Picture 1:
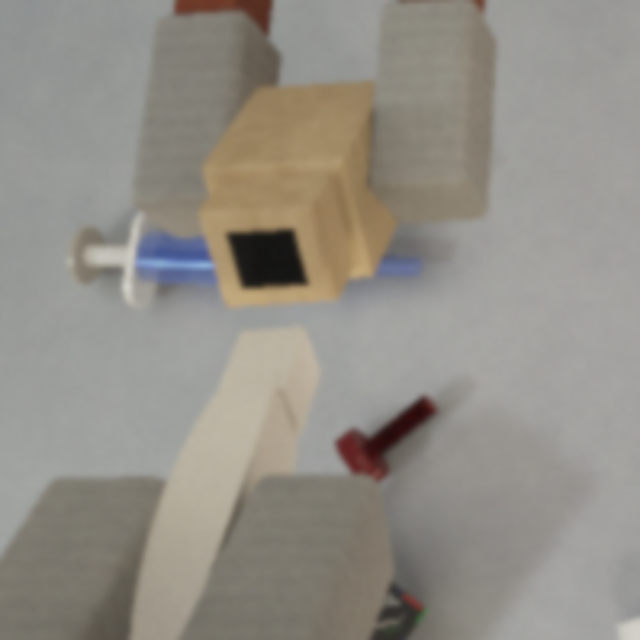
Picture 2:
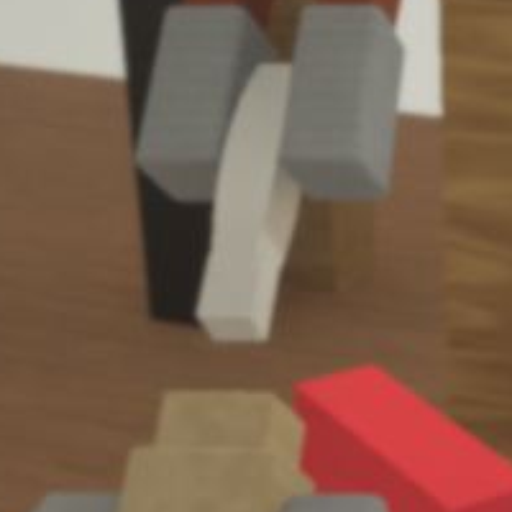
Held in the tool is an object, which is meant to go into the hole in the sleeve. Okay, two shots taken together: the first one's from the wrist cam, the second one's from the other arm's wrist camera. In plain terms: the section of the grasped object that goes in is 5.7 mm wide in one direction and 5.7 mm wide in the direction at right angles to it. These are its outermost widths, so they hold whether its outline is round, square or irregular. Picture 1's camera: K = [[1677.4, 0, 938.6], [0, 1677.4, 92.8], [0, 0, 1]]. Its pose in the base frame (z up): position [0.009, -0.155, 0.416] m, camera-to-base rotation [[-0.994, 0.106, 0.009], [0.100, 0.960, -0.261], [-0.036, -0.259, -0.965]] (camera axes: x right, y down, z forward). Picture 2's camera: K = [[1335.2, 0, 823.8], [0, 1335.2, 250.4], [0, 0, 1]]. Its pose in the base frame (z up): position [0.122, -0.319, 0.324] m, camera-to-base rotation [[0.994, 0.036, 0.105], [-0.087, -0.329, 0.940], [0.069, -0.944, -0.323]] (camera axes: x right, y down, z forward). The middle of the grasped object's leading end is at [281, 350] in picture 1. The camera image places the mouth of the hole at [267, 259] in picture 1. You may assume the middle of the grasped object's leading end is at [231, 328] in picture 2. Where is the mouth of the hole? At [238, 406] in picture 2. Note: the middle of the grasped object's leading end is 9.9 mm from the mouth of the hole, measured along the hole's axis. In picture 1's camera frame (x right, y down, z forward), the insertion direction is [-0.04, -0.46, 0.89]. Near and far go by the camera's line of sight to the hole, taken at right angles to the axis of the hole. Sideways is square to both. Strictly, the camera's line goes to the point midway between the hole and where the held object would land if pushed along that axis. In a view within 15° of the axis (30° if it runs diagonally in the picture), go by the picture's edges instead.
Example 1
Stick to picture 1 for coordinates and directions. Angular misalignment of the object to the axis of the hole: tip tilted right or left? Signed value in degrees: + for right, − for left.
-6
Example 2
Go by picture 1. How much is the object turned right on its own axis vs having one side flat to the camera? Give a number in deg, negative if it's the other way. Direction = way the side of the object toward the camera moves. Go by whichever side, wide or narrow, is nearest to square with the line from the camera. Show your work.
Across its tip, its midline runs from [250, 353] to [313, 348]
Square to the camera, that would run from [249, 342] to [313, 359]
So it's rolled about 29° left
=> -29
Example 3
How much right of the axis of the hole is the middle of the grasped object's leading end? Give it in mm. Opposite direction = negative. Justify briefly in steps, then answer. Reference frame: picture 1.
Tip at [281, 350], hole at [267, 259]
Gap along the axis ≈ 9.9 mm
Pushed straight in, it lands at [313, 289]
Its miss has a component of 54.9 px right
Scale that way ≈ 10.9 px/mm
Offset = 54.9 / 10.9 = 5.0 mm
=> 5.0
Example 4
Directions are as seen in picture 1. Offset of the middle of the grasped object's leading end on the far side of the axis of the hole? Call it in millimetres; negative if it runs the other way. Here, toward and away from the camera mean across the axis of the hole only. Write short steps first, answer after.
Picture 1: tip at [281, 350], hole at [267, 259]
Picture 2: tip at [231, 328], hole at [238, 406]
Let g be the gap along the axis, d the offset away from picture 1's camera, and s the offset to the right in picture 1
s ≈ 5.0 mm
In picture 1 it looks 6.7 mm out along the axis: 0.61 g + 0.79 d - 0.02 s = 6.7
In picture 2 it looks 8.3 mm out along the axis: 0.96 g - 0.15 d - 0.22 s = 8.3
Solving: g = 9.9 mm, d = 0.9 mm
=> 0.9
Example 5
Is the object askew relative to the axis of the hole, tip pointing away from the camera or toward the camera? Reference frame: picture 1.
toward
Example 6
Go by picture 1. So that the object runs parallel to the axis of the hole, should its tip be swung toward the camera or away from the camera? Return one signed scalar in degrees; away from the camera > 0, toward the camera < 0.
5
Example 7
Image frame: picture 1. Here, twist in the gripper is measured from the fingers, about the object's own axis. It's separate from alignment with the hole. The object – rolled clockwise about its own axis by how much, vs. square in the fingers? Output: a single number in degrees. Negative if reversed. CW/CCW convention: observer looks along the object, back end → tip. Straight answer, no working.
-4
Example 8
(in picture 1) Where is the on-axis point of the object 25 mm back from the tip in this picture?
[204, 571]
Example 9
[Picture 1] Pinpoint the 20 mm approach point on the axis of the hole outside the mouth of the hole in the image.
[193, 388]
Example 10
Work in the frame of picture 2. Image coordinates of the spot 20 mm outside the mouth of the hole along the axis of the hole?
[268, 231]
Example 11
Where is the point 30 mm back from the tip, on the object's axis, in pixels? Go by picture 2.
[276, 109]
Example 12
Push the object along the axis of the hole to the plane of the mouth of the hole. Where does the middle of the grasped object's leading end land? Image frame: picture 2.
[216, 416]
